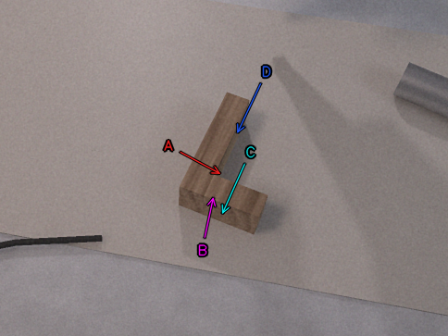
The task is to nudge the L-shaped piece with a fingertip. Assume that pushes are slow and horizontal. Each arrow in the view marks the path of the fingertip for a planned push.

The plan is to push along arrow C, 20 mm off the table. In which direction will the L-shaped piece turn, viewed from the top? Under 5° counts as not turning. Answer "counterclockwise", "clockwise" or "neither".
clockwise

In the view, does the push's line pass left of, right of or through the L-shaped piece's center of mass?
Right of it

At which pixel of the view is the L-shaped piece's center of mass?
[220, 167]

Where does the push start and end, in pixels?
From [244, 163] to [222, 212]
